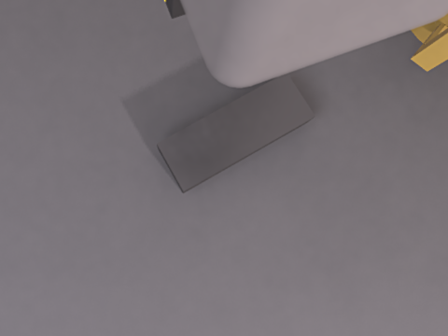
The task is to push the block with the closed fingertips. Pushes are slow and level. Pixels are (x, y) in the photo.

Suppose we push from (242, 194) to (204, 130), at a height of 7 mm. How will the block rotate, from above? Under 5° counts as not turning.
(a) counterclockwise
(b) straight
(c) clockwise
c
